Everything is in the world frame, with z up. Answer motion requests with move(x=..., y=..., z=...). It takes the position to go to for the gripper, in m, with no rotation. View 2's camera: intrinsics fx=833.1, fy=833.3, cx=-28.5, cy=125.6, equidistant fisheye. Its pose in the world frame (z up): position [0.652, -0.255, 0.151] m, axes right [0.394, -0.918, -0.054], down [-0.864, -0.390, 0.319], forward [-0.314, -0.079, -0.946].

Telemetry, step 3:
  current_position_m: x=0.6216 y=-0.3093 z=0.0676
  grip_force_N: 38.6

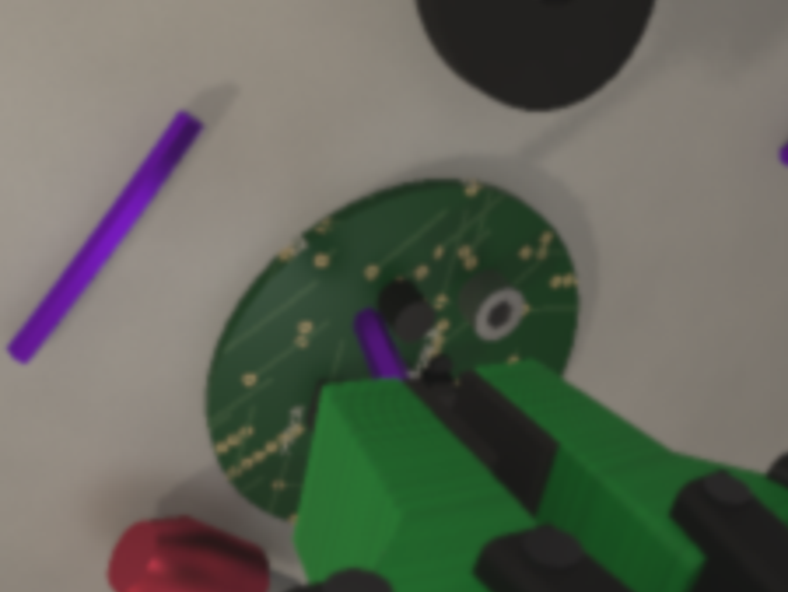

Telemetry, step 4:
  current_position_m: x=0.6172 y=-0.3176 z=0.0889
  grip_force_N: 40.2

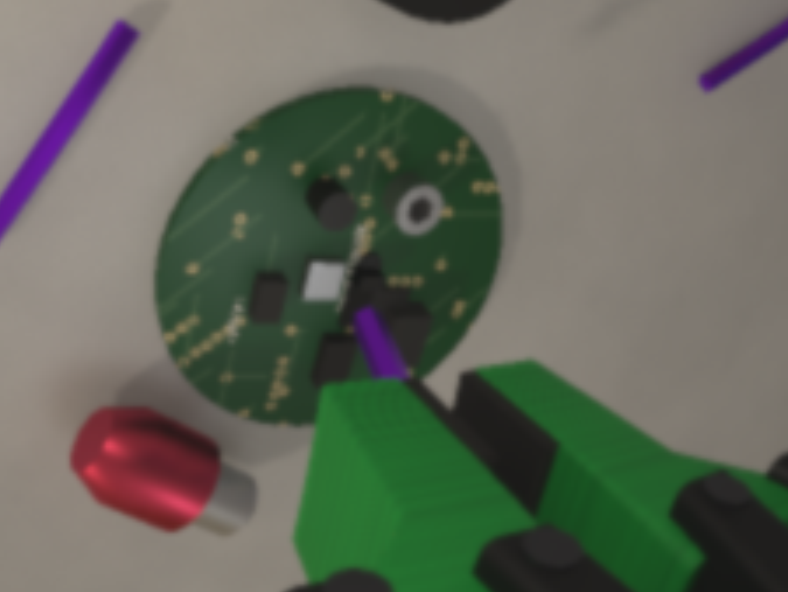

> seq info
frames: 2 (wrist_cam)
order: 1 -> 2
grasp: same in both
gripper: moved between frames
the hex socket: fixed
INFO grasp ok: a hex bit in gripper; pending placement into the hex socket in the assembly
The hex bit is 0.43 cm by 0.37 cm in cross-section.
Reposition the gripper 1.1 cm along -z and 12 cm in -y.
move(x=0.6172, y=-0.4376, z=0.0779)
